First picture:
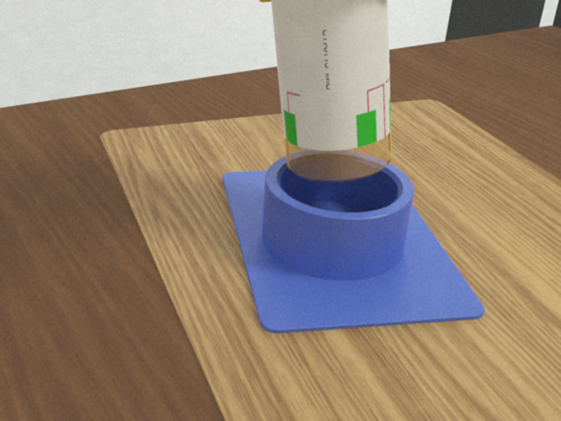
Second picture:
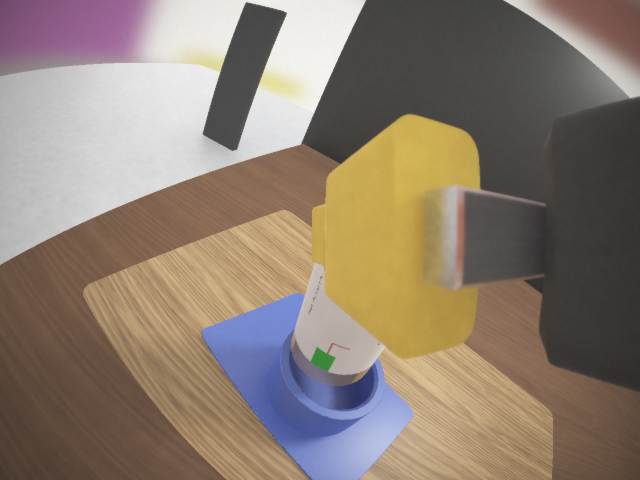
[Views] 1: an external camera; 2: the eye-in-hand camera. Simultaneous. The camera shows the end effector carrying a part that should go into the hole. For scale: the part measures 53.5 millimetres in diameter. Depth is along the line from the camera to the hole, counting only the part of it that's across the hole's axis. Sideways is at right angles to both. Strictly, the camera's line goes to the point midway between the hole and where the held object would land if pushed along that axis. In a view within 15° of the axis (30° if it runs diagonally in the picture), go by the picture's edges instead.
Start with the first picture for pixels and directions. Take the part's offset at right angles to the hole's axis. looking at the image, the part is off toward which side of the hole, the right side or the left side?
the left side

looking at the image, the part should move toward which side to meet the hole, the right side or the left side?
the right side

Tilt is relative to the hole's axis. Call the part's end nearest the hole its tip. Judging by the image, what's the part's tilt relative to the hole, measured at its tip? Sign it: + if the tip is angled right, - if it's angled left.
9.2°

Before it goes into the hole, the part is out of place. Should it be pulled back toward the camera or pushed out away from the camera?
Pulled back

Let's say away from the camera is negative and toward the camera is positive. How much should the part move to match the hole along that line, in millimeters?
+9.7 mm

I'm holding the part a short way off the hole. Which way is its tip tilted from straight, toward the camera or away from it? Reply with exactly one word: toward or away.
toward

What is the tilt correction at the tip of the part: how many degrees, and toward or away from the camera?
2.0° away from the camera

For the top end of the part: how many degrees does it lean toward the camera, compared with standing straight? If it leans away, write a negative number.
-2.0°
